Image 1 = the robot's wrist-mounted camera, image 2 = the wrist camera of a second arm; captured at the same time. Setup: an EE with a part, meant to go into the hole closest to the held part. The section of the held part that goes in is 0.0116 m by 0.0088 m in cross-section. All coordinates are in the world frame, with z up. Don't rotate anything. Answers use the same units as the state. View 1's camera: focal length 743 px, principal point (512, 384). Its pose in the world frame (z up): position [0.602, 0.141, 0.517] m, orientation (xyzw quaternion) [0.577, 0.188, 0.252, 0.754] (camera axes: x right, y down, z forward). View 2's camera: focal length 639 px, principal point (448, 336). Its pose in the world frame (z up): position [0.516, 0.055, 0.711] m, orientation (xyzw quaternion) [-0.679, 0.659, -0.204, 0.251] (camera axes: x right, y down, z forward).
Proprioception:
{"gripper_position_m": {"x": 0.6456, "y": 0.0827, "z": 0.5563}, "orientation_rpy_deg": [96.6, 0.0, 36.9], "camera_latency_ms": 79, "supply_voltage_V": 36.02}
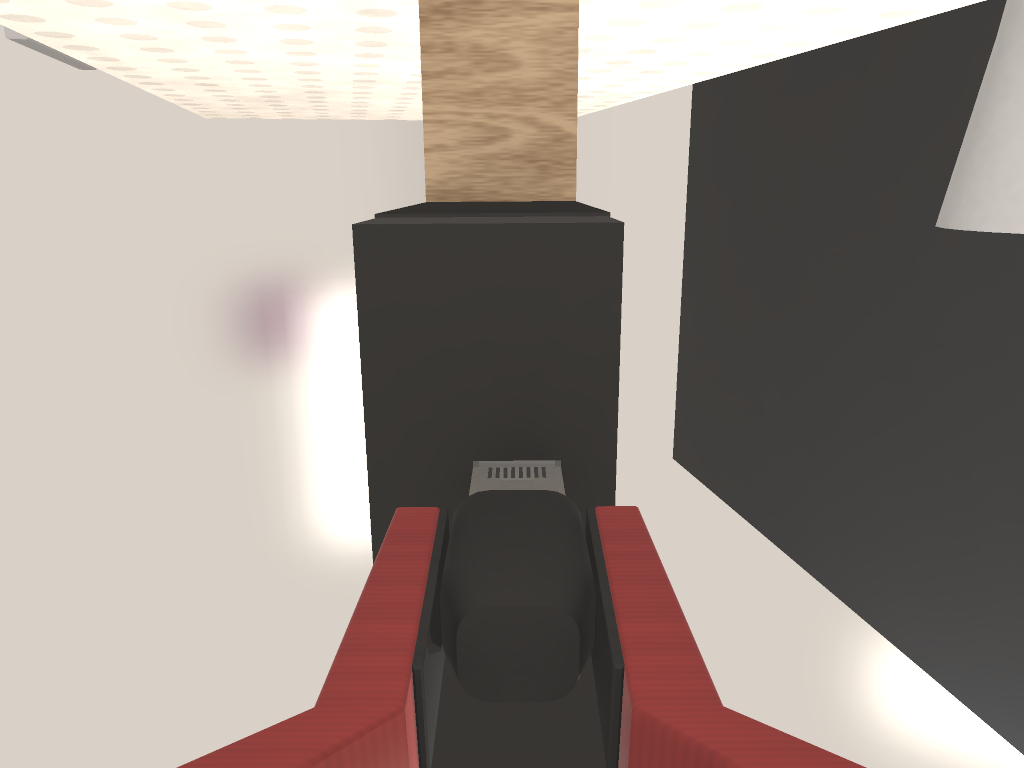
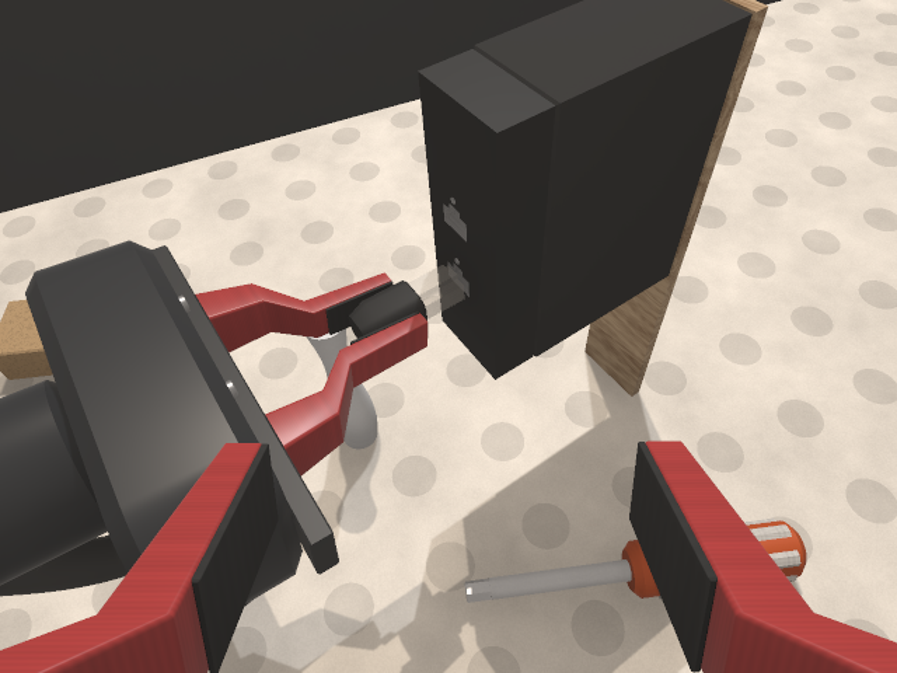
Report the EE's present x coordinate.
0.6456 m
